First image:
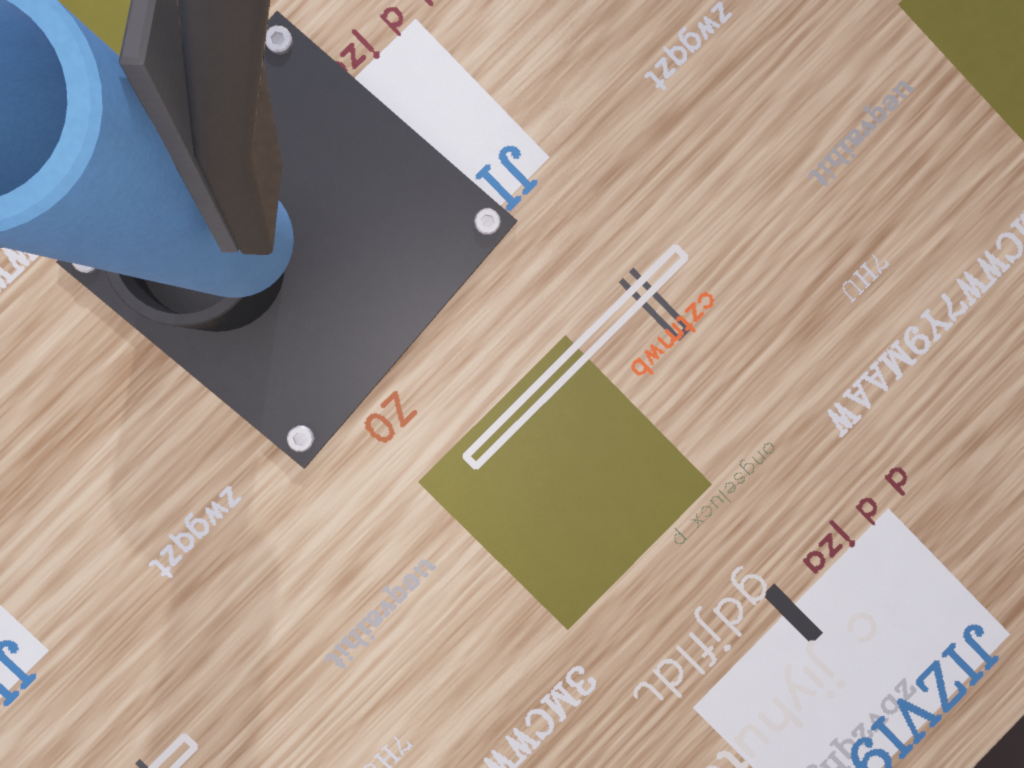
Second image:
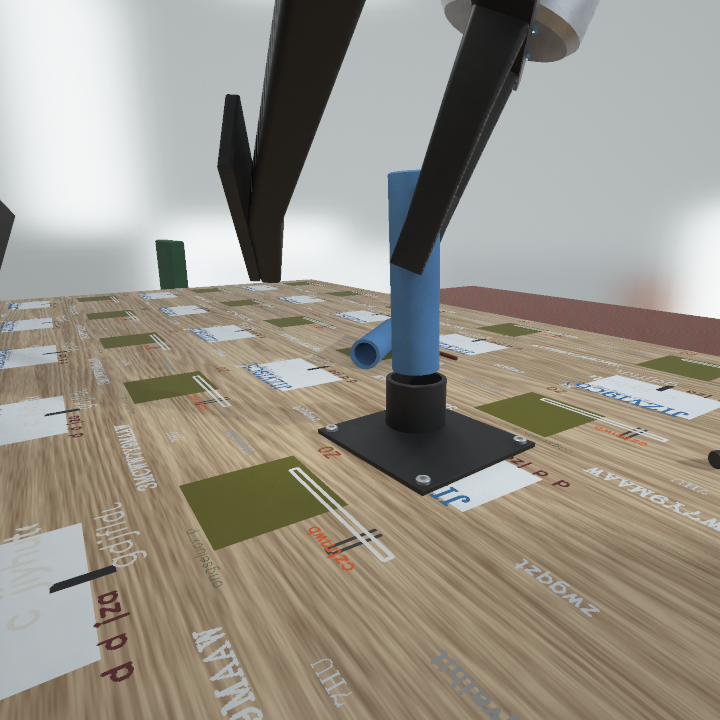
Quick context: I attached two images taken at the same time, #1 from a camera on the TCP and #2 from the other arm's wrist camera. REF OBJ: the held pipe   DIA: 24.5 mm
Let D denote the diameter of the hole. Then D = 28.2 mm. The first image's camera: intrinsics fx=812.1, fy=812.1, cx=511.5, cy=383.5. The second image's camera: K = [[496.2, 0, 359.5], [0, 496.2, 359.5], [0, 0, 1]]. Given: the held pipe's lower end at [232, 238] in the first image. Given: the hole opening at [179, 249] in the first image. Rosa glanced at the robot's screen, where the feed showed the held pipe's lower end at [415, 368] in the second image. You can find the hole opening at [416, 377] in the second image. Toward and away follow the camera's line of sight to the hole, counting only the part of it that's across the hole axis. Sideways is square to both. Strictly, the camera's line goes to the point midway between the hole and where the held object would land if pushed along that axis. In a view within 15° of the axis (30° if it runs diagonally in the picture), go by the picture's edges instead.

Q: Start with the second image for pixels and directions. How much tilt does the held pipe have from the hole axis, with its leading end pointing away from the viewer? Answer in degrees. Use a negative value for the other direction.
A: +1
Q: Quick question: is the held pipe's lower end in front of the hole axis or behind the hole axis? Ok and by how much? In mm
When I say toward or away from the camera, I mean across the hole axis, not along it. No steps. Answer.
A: In front, 14 mm
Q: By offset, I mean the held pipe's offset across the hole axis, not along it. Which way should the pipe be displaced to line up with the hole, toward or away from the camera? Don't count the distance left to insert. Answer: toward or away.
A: away
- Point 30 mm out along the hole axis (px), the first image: [121, 224]
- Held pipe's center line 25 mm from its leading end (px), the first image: [196, 219]
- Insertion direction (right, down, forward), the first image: [-0.06, -0.02, 1.00]
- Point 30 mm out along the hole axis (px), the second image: [417, 323]
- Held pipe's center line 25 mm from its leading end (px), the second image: [415, 321]
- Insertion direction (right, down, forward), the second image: [0.01, 0.96, 0.26]
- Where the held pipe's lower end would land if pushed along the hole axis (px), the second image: [415, 384]
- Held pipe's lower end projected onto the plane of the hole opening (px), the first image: [244, 244]
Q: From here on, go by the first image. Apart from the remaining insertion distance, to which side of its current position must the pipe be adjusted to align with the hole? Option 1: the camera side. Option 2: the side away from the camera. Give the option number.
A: 2
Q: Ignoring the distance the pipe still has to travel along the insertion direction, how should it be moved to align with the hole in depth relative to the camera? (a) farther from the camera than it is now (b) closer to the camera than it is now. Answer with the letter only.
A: a
